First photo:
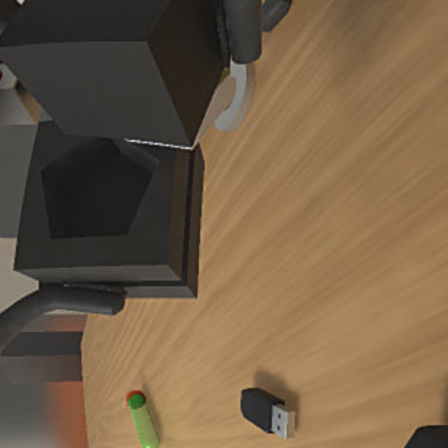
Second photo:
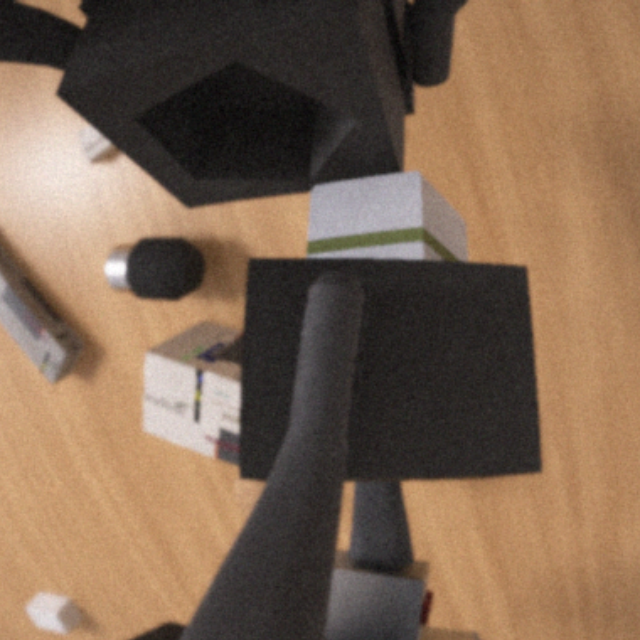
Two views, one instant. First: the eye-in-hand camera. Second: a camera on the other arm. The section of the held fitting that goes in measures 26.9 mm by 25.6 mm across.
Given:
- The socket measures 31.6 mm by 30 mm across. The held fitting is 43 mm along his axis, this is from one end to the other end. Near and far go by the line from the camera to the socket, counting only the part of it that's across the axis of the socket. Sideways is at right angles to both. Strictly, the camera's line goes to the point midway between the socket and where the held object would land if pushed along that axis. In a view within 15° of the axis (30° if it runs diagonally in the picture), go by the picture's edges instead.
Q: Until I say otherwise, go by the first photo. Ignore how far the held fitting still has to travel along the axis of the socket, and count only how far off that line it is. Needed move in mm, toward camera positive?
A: 5 mm

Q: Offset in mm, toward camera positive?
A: -5 mm

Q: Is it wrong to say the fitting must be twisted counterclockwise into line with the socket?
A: No

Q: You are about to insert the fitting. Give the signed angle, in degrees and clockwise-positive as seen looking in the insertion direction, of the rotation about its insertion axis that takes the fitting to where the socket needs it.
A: -14°

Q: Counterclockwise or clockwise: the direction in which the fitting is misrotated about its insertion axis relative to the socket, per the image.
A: clockwise

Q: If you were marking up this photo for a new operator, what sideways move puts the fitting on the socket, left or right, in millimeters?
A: Left, 26 mm

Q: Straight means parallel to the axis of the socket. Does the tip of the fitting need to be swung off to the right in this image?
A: No.

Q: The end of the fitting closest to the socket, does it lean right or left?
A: It leans right.

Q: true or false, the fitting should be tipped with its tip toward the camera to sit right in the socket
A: false
